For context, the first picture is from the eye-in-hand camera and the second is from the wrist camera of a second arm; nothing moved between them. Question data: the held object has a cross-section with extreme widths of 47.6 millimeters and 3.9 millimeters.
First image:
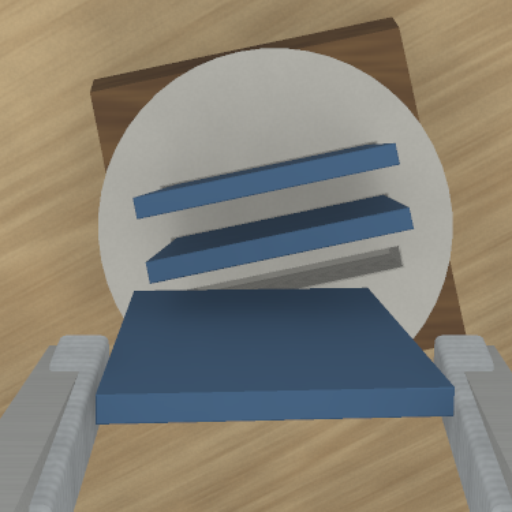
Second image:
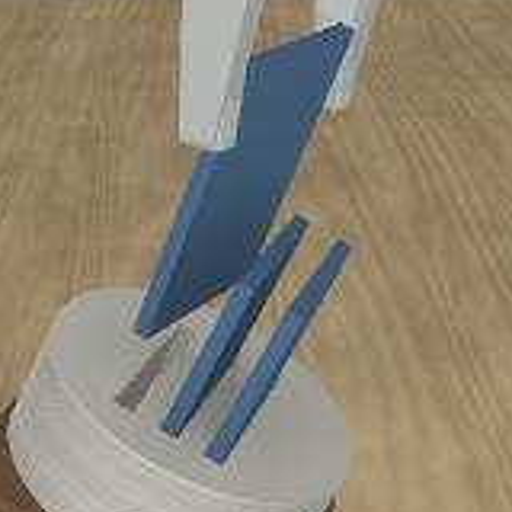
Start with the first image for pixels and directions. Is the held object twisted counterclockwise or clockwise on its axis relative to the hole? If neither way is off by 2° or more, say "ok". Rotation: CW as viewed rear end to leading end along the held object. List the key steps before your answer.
Across its leading end, its midline runs from (134, 300) to (367, 296)
Matched to the hole, that would run from (136, 324) to (365, 273)
So it's rolled about 12° clockwise
=> clockwise

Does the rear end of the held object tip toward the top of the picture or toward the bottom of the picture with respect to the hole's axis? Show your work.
Leading end at (251, 298)
50 mm back along its center line: (268, 369)
If it were straight, that would be at (238, 351)
The difference has a component of 17.6 px toward the bottom of the picture
At about 6.75 px/mm, that's 17.6 / 6.75 = 2.6 mm
Its rear end leans asin(2.6 / 50) = 3° that way, so its leading end points toward the top of the picture
=> down

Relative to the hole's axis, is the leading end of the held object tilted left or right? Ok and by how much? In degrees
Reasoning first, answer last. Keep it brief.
Leading end at (251, 298)
50 mm back along its center line: (268, 369)
If it were straight, that would be at (238, 351)
The difference has a component of 30.6 px right
At about 6.66 px/mm, that's 30.6 / 6.66 = 4.6 mm
Its rear end leans asin(4.6 / 50) = 5° that way, so its leading end points left
=> left, 5°

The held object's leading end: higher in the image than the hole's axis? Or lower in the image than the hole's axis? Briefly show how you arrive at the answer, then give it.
Leading end at (251, 298), hole at (292, 279)
Gap along the axis ≈ 14.1 mm
Pushed straight in, it lands at (254, 288)
Its miss has a component of 9.3 px toward the bottom of the picture
Scale that way ≈ 4.61 px/mm
Offset = 9.3 / 4.61 = 2.0 mm
=> lower

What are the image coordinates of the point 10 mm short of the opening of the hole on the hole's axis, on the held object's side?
(292, 285)

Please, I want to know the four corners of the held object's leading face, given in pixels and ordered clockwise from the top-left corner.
(134, 290), (367, 287), (367, 306), (134, 309)

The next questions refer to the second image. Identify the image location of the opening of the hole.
(159, 363)

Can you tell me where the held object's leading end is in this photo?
(193, 302)

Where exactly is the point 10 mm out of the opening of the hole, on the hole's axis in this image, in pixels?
(176, 330)

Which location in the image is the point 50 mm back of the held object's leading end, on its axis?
(269, 116)

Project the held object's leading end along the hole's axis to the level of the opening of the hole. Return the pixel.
(169, 349)
